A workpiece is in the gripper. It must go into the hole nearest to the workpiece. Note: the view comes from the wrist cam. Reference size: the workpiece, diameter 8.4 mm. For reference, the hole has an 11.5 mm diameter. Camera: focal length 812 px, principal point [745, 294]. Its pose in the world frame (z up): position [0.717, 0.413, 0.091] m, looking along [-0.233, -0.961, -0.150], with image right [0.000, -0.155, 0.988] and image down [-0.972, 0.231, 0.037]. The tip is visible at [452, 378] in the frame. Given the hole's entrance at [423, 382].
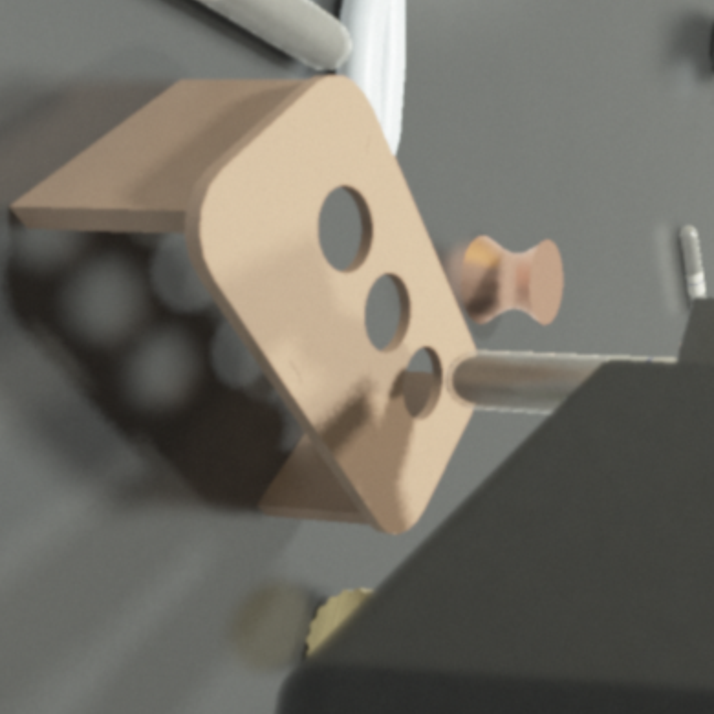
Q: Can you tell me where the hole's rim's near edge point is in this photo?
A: [403, 381]
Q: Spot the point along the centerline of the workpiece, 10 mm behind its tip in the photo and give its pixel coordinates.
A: [510, 381]
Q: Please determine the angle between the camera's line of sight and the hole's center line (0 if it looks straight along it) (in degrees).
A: 60
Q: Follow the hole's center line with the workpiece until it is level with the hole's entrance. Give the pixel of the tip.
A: [406, 375]
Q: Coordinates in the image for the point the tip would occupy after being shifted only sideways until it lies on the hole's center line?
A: [467, 385]
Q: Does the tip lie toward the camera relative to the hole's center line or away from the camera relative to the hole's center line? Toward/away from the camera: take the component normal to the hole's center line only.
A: toward
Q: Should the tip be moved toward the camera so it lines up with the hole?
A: no
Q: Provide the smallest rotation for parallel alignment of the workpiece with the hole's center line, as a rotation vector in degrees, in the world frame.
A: [8, -3, 0]
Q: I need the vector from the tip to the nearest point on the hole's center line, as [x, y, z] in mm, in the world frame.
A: [-2.6, -4.3, 0.0]
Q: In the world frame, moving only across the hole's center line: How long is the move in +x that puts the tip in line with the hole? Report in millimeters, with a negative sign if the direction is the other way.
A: -2.6
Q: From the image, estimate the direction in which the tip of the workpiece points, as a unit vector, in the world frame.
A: [-0.06, -0.15, -0.99]
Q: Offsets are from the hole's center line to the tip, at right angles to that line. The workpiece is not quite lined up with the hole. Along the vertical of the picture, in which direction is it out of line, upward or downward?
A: Upward
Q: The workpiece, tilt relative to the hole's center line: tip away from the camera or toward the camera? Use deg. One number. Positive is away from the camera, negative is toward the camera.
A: +9
